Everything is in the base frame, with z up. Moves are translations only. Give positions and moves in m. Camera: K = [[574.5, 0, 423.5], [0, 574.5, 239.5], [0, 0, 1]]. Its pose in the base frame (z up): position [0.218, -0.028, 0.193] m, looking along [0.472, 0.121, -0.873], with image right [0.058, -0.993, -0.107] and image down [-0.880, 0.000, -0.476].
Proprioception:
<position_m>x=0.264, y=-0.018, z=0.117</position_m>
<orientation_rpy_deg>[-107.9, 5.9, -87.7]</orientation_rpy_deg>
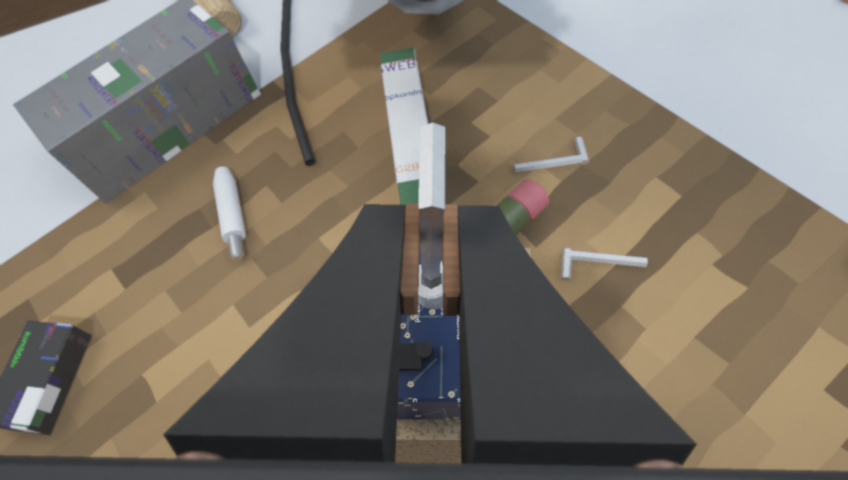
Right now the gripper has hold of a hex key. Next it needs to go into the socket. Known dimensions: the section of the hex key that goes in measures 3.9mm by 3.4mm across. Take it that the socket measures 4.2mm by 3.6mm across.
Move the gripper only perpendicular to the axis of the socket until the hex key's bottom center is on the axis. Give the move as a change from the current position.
x=-0.001, y=0.000, z=0.000

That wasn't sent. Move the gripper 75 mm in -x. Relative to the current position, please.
x=-0.075, y=0.000, z=0.000
